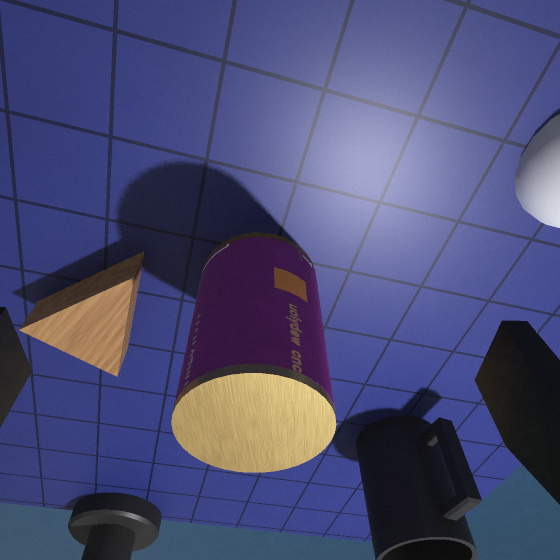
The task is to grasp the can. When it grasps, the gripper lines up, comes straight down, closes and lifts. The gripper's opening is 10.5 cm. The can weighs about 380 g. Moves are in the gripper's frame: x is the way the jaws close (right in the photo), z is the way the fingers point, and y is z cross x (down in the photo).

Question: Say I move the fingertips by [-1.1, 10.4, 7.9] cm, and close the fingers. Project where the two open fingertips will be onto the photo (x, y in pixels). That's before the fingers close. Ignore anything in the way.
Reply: [131, 377] and [340, 381]

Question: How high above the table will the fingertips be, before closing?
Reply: 8.1 cm

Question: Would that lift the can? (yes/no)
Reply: yes
